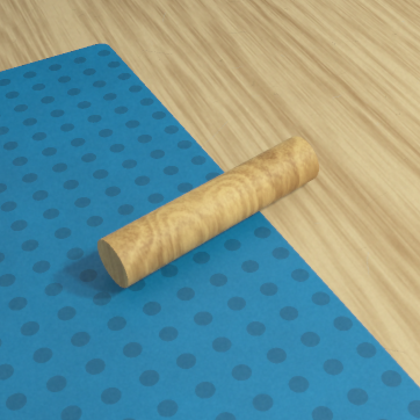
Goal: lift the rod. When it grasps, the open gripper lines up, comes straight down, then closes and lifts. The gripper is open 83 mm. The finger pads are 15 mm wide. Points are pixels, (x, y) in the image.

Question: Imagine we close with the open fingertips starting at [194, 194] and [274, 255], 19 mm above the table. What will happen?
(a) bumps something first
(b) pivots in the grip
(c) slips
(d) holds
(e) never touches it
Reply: d
